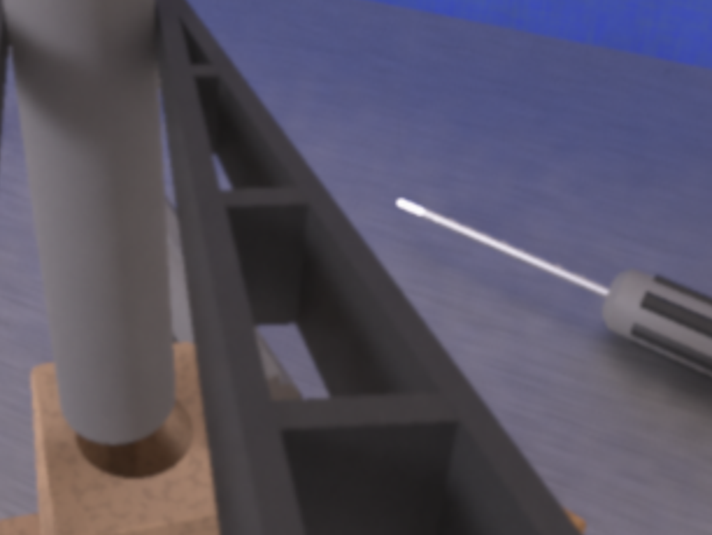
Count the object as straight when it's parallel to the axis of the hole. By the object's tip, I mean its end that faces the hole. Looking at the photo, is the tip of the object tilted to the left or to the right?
To the right.

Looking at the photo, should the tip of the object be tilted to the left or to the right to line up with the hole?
To the left.

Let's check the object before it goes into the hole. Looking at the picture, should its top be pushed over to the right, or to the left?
Right

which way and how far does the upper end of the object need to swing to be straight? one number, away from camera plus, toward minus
+4°

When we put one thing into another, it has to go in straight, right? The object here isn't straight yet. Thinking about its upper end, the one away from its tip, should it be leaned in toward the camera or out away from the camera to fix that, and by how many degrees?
Out away from the camera, 4 degrees.

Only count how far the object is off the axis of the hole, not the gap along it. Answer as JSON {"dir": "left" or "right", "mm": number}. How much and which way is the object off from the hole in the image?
{"dir": "left", "mm": 3.1}

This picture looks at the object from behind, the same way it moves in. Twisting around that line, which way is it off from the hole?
Clockwise.

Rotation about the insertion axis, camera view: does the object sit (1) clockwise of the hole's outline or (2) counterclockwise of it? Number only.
1

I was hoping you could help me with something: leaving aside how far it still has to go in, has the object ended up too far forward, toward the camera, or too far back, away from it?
back
